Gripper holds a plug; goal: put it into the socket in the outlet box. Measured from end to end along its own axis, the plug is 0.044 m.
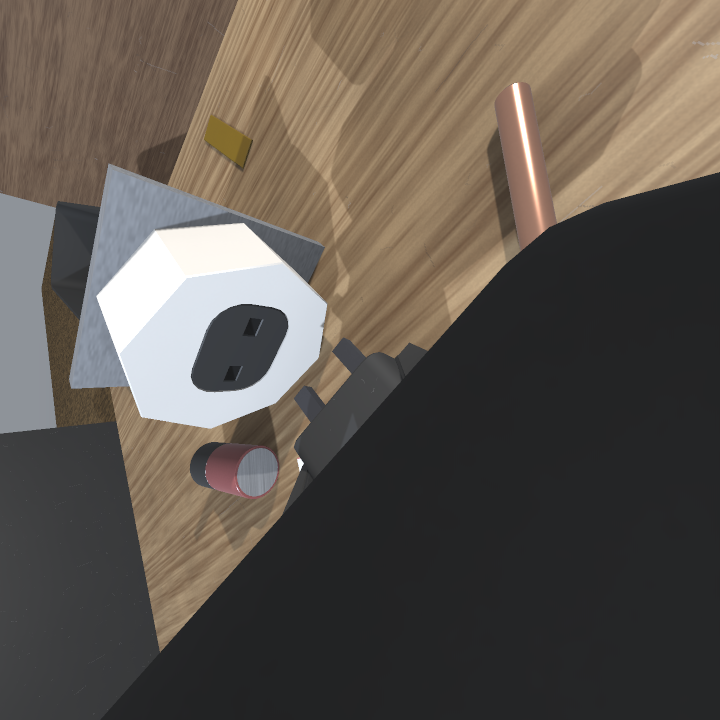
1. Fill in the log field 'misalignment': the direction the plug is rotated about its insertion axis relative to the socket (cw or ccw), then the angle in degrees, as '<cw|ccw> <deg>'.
cw 14

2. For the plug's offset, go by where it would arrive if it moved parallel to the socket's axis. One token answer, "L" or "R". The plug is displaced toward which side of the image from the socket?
R

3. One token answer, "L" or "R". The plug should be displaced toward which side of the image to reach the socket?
L
